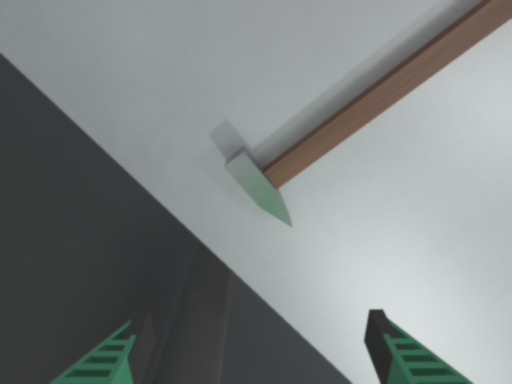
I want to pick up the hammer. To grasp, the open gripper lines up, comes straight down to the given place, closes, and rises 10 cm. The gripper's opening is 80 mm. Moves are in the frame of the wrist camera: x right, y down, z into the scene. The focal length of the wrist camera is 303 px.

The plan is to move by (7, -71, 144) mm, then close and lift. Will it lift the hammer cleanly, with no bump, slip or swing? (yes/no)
no
